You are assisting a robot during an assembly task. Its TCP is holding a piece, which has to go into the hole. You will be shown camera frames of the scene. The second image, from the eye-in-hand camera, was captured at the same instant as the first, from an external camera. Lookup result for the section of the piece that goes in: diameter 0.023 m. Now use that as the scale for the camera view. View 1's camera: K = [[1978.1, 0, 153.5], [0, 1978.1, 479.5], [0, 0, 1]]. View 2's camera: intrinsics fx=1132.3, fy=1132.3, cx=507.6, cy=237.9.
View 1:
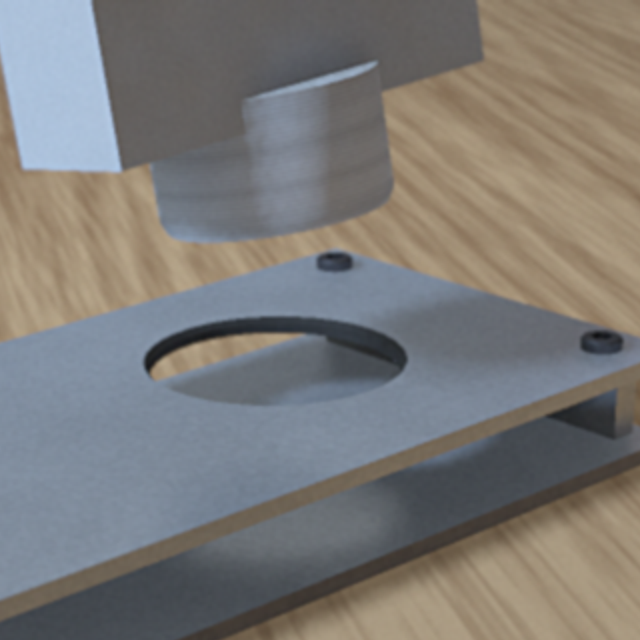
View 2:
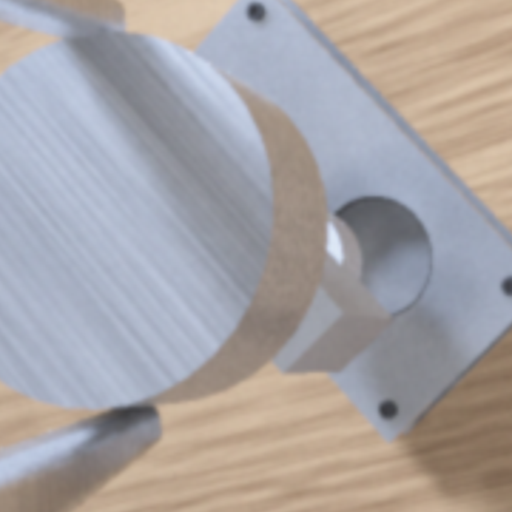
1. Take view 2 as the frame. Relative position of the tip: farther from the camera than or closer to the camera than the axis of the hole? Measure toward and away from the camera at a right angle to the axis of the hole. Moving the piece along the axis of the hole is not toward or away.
Farther
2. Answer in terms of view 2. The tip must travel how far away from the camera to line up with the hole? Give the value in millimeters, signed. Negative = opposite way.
-6.8
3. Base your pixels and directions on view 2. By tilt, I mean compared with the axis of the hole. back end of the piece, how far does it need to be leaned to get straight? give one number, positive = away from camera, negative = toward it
+5°
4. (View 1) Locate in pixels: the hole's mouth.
(274, 358)
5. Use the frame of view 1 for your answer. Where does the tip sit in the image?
(278, 213)
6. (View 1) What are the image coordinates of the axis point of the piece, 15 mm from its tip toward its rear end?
(254, 59)
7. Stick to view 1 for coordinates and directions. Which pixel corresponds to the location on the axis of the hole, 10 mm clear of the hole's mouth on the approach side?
(273, 265)
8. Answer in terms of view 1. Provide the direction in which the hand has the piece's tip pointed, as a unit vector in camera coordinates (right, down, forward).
[0.17, 0.94, 0.31]
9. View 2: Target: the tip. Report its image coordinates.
(311, 265)
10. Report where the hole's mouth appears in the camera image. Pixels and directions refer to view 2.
(374, 257)
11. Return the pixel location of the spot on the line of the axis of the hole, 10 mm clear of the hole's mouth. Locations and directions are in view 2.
(355, 260)
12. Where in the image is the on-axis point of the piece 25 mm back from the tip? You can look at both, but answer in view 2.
(261, 254)
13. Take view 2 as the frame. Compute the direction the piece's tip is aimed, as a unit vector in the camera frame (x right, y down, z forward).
[0.21, 0.11, 0.97]
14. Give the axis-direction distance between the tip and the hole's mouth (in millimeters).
17.4
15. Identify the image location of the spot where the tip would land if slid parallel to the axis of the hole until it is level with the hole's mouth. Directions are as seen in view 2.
(345, 260)
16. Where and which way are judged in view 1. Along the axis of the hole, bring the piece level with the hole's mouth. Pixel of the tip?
(279, 381)
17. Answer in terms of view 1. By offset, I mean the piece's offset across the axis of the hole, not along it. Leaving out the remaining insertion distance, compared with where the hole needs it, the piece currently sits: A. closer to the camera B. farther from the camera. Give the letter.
A
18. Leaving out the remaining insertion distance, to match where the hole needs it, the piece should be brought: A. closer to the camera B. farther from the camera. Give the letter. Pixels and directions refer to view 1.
B
